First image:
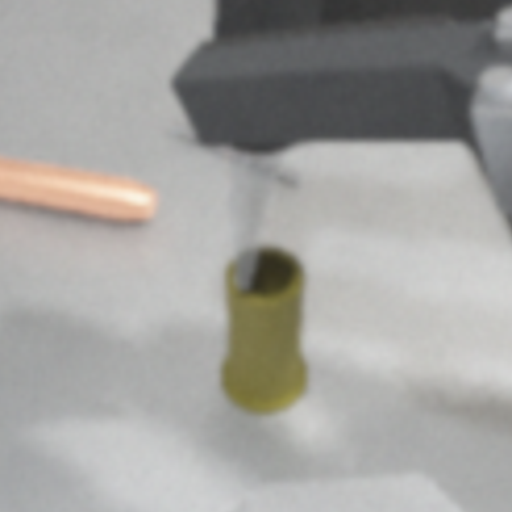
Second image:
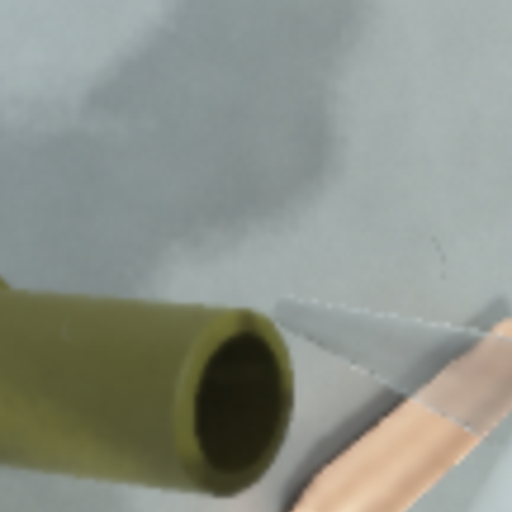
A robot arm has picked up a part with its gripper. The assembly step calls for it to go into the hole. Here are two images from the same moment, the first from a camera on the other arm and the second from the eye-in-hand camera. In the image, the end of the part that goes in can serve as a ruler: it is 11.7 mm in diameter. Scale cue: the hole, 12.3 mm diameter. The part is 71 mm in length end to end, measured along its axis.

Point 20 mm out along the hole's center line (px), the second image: [432, 423]

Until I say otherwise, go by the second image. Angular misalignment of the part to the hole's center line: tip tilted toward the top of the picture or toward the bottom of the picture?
Up

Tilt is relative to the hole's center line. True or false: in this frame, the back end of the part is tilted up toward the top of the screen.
False
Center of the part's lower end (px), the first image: [242, 286]

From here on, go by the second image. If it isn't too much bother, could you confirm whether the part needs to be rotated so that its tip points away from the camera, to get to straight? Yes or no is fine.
Yes

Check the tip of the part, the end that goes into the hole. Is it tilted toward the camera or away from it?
Toward the camera
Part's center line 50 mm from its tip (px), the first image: [264, 46]
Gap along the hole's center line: 4.6 mm
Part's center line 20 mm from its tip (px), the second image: [479, 380]
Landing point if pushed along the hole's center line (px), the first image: [242, 301]
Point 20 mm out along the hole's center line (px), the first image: [265, 203]
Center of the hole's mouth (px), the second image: [239, 402]
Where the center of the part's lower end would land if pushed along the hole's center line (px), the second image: [238, 306]

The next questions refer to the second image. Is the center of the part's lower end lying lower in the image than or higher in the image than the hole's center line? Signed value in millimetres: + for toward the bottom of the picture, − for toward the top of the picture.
-8.3

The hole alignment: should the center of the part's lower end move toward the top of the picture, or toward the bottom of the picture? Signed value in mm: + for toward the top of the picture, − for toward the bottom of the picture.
-8.3
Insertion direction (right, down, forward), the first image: [0.01, 0.53, 0.85]

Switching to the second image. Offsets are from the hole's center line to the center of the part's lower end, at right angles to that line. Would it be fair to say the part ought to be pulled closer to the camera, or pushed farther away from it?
pushed
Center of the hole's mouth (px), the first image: [265, 273]
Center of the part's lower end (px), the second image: [281, 309]

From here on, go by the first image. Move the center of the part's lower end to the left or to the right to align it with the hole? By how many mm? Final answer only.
Right, 4.5 mm

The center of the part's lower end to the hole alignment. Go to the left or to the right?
Right

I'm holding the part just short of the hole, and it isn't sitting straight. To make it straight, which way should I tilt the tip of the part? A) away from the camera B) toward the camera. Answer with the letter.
A
